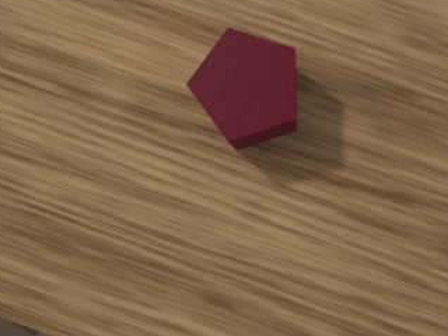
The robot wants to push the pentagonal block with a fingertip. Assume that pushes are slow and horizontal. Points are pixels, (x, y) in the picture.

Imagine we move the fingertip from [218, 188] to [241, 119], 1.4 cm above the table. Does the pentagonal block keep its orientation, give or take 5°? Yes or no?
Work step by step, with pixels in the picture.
In the picture, it goes mostly up.
The center of mass is at [249, 92].
The push's line passes through the center of mass.
Pushing up, through the center of mass, slides it with almost no turn.
Answer: Yes
